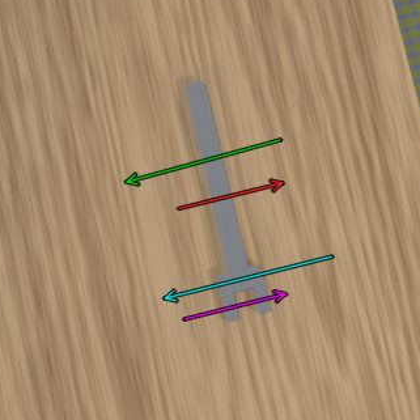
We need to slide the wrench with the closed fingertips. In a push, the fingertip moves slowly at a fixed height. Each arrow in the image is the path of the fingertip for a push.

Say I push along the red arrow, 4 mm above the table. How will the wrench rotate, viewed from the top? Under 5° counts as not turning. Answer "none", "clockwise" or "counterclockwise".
clockwise
